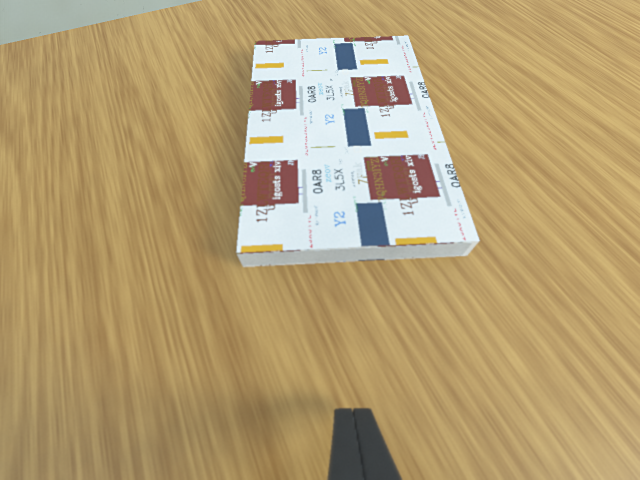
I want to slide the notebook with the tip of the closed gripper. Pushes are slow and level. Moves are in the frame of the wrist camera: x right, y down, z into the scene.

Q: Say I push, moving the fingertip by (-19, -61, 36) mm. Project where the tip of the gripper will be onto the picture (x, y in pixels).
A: (294, 209)

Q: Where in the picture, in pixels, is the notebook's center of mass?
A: (341, 128)

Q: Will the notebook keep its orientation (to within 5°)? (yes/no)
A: no

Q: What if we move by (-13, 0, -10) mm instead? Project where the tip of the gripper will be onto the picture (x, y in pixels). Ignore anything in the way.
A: (305, 434)

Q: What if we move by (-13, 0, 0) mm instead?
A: (306, 413)
